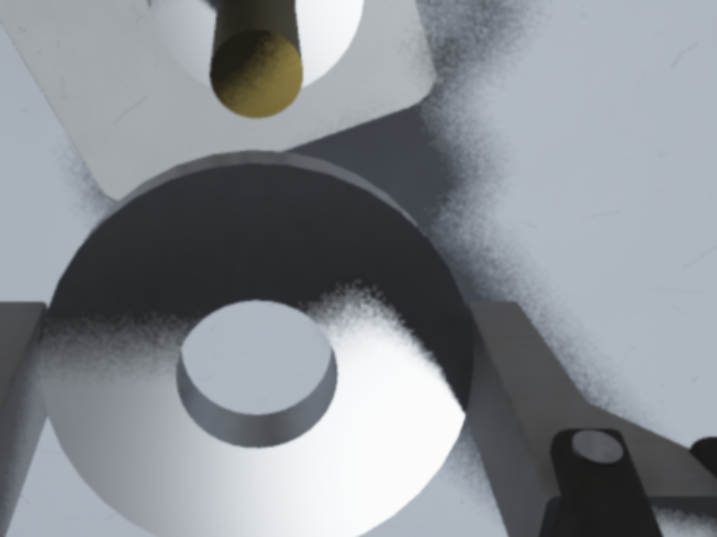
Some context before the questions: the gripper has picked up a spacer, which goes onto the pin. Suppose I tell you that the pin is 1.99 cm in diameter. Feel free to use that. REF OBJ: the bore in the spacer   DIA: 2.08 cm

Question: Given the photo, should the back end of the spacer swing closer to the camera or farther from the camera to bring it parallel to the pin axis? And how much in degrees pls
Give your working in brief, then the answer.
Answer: Leading end at (256, 347)
10 mm back along its center line: (257, 379)
If it were straight, that would be at (256, 399)
The difference has a component of 17.7 px closer to the camera
At about 5.6 px/mm, that's 17.7 / 5.6 = 3.2 mm
Its back end leans asin(3.2 / 10) = 19° that way, so its leading end points farther from the camera
Answer: Farther, 19°
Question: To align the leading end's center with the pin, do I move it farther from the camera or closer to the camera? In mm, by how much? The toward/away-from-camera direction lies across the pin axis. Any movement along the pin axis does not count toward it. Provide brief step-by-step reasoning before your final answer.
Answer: Leading end at (256, 347), pin at (256, 75)
Gap along the axis ≈ 77.1 mm
Pushed straight on, it lands at (256, 106)
Its miss has a component of 30.6 px farther from the camera
Scale that way ≈ 4.38 px/mm
Offset = 30.6 / 4.38 = 7.0 mm
Answer: Closer, 7.0 mm
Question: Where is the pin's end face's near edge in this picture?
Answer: (256, 29)
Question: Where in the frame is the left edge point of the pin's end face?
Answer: (209, 75)
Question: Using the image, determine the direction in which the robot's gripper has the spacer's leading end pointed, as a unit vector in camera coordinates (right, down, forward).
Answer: [-0.01, -0.31, 0.95]
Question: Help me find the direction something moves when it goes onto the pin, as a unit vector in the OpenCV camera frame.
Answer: [0.00, -0.59, 0.81]
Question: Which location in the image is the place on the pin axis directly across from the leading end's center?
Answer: (256, 308)
